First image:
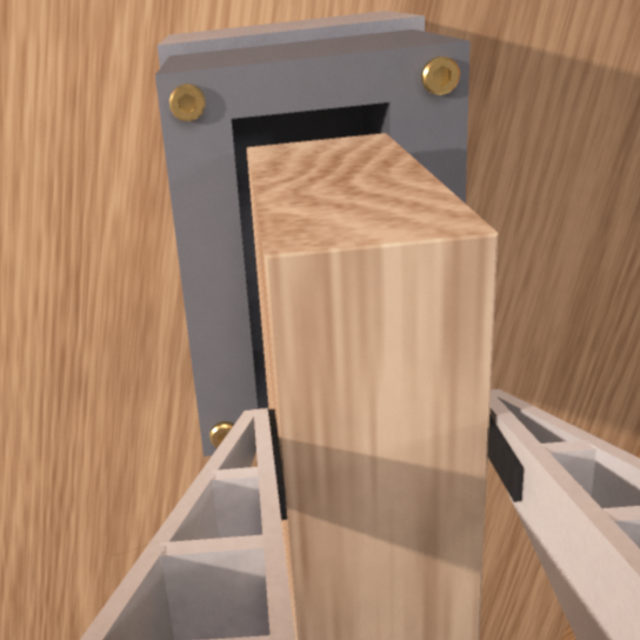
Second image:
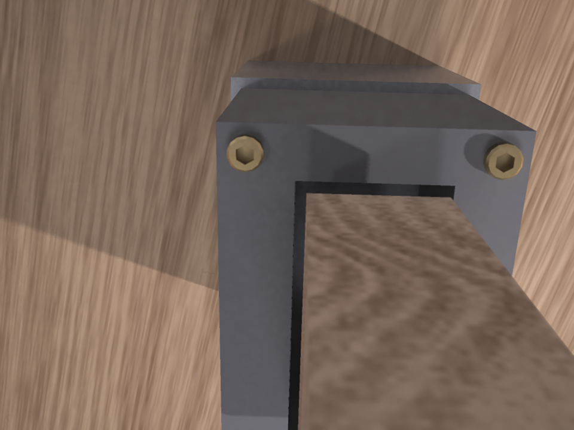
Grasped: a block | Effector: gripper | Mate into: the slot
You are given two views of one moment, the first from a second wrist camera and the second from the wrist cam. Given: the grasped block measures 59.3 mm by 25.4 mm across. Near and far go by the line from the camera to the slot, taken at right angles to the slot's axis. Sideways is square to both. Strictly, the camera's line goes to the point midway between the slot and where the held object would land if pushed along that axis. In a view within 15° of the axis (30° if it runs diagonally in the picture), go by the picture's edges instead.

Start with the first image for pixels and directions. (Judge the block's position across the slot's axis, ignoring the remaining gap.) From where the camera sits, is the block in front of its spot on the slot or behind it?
behind
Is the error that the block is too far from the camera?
Yes
